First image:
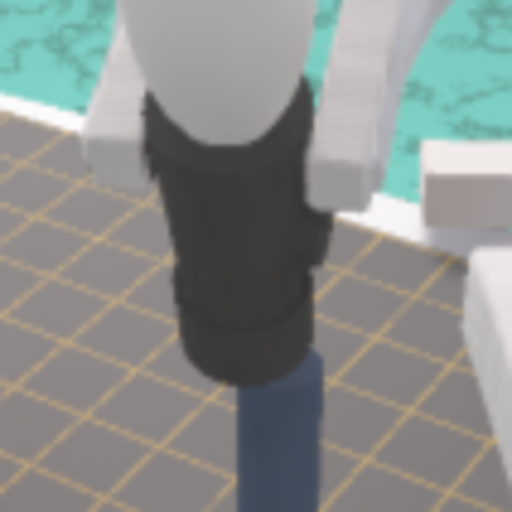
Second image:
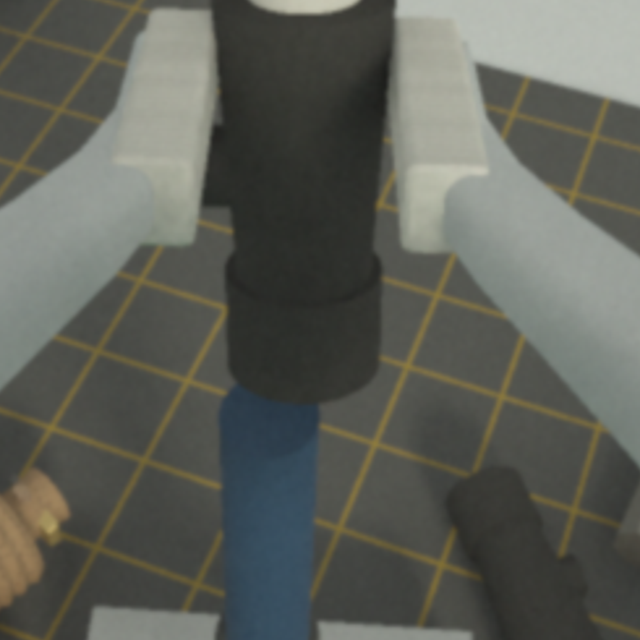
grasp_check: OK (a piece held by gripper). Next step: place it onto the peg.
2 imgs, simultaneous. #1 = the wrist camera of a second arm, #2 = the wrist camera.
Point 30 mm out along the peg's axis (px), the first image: (281, 159)
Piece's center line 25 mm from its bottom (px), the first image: (236, 207)
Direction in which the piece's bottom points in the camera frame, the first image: [0.06, 0.53, 0.85]
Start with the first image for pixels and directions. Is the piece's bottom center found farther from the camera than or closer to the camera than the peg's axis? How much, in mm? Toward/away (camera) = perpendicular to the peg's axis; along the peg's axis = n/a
1.9 mm closer
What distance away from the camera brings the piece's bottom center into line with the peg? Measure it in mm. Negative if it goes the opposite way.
1.9
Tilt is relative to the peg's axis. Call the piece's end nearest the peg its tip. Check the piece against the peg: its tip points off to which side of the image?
Right
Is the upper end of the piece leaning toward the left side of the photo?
Yes
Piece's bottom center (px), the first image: (247, 332)
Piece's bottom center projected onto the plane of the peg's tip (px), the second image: (302, 396)
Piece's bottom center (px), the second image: (303, 361)
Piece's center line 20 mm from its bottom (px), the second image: (303, 198)
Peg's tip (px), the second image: (269, 414)
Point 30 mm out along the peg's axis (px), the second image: (270, 236)
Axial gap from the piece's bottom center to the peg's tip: 6.4 mm
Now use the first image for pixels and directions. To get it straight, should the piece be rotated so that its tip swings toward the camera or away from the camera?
Toward the camera
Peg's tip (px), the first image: (279, 364)
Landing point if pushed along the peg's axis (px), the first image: (247, 373)
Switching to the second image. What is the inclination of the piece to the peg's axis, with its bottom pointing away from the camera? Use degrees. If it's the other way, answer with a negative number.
-20
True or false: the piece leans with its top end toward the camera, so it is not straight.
False
